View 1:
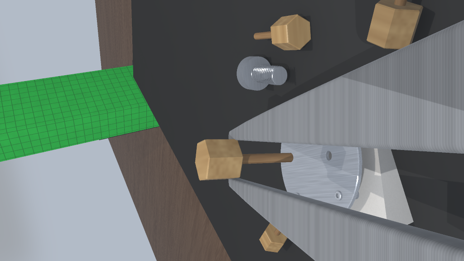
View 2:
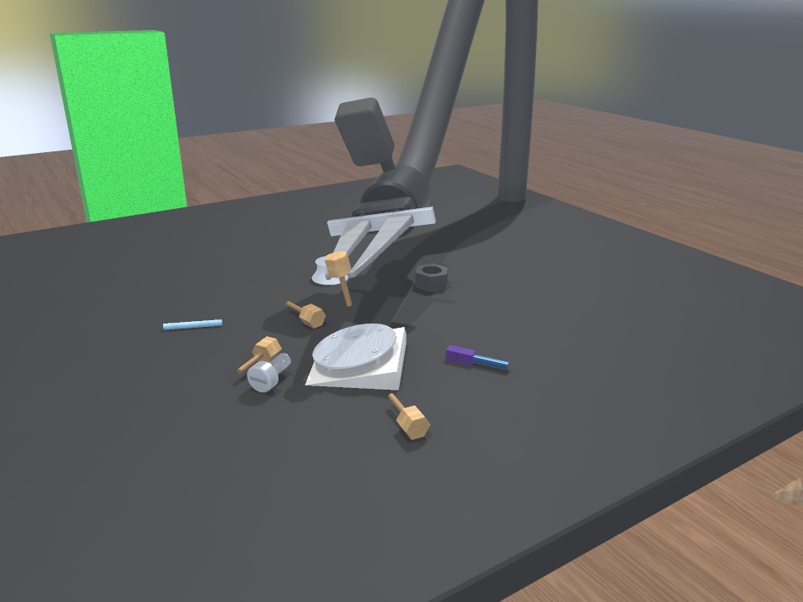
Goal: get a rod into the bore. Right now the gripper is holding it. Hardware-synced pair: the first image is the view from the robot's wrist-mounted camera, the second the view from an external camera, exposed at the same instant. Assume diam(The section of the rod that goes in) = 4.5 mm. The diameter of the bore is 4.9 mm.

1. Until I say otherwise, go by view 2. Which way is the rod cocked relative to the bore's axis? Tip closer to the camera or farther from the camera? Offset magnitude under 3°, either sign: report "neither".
neither
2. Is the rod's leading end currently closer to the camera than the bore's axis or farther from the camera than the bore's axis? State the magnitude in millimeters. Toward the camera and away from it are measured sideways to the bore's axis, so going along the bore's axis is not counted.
farther, 4.8 mm
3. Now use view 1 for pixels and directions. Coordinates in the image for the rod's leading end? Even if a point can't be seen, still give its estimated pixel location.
[291, 157]
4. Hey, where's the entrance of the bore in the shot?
[328, 155]
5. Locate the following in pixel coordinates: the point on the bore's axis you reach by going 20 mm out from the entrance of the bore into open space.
[296, 156]
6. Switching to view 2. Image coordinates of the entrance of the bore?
[355, 336]
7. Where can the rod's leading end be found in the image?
[349, 305]
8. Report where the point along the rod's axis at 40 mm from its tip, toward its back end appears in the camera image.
[337, 261]
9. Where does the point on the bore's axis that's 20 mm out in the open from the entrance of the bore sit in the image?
[349, 315]
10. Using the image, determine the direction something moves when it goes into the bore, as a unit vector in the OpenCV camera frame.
[0.22, 0.89, 0.40]
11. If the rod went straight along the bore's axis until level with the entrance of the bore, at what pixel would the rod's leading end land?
[357, 333]
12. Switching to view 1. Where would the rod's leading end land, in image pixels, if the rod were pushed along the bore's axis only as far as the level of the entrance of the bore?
[335, 156]
